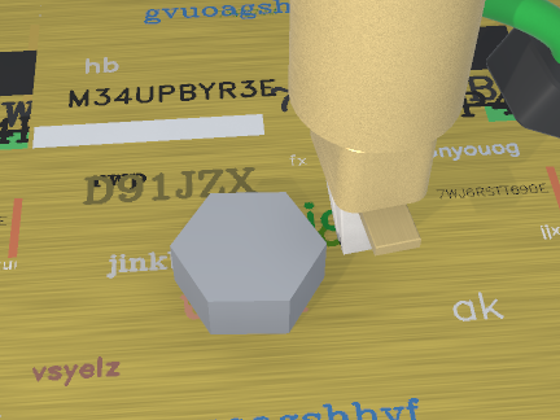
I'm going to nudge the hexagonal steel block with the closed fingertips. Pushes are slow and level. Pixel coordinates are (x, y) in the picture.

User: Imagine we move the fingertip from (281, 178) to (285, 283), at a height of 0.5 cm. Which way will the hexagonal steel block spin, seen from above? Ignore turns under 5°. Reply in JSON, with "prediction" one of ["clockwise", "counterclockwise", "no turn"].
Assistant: {"prediction": "clockwise"}
